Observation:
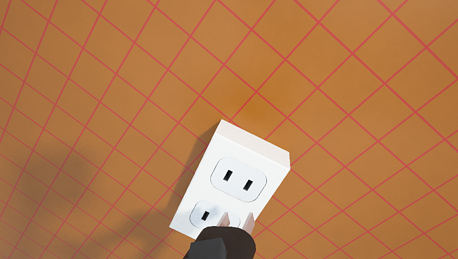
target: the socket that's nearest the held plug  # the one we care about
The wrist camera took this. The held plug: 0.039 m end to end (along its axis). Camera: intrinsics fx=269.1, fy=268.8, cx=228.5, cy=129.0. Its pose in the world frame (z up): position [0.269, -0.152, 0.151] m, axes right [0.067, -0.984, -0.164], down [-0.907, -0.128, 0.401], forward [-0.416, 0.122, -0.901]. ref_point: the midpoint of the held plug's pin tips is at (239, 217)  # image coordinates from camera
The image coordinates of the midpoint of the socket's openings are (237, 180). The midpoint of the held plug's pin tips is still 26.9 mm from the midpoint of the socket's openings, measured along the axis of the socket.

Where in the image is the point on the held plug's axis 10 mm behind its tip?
(233, 230)
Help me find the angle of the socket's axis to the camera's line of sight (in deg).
35
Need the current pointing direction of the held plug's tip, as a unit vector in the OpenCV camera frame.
[0.33, -0.29, 0.90]
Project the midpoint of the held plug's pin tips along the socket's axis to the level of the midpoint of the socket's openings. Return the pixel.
(245, 184)
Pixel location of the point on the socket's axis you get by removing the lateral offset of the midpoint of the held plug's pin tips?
(230, 212)
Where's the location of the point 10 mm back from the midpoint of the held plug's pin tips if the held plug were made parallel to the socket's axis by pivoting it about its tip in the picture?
(237, 233)
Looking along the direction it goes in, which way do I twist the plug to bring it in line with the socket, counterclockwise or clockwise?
Twist it 39° clockwise.
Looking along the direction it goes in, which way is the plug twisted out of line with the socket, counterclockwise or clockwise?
It's twisted 39° counterclockwise out of line.
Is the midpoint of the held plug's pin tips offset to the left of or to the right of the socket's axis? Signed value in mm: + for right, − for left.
+5
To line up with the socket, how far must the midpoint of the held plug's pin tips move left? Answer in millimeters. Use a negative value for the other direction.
+5
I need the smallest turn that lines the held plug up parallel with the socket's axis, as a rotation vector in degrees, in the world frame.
[11, -5, 0]
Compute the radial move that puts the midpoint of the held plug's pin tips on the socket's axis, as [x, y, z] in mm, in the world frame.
[2.0, 4.8, 0.0]
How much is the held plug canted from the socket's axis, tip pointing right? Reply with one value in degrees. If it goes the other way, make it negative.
+11
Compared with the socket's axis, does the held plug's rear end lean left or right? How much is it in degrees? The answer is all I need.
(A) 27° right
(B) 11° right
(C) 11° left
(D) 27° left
C
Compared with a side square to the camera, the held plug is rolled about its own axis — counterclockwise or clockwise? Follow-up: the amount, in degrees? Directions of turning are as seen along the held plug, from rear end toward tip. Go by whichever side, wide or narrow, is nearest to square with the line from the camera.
34° counterclockwise
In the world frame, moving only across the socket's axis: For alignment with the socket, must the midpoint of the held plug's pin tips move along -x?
No
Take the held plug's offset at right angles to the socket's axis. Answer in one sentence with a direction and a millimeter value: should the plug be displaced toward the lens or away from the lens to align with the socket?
It should be displaced 2 mm toward the lens.
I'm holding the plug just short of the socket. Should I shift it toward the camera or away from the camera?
I should shift it toward the camera.
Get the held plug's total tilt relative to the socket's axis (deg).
12
